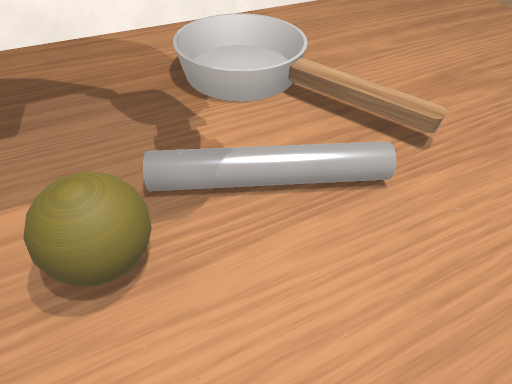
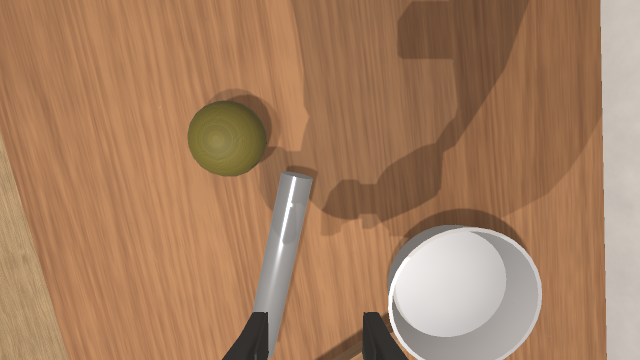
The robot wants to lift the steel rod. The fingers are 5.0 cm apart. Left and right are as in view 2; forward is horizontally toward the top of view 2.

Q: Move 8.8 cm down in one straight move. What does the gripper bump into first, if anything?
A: Nothing

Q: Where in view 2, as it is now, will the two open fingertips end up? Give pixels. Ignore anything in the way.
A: [285, 263] and [346, 263]

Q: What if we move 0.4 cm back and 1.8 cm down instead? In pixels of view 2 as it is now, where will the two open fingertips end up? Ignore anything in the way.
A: [273, 319] and [357, 319]

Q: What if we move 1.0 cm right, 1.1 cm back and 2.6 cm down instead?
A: [291, 321] and [371, 321]
